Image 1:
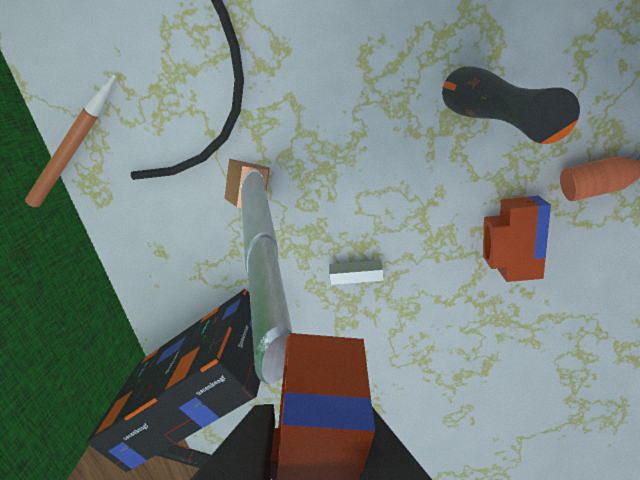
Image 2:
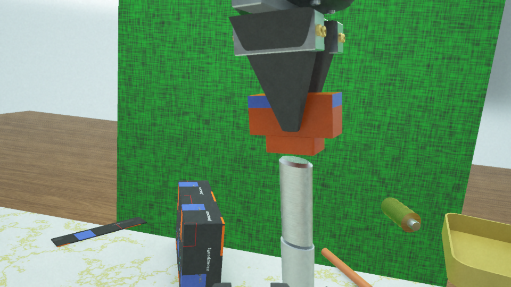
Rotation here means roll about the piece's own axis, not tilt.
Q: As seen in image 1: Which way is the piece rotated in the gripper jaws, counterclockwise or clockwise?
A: Clockwise
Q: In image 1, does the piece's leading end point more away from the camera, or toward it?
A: Away
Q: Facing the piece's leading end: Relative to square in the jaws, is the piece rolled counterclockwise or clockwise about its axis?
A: Counterclockwise
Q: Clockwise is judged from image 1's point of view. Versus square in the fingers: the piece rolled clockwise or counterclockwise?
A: Clockwise
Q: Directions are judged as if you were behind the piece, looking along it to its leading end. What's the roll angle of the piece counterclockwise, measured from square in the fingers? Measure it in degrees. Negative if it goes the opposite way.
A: -6.4
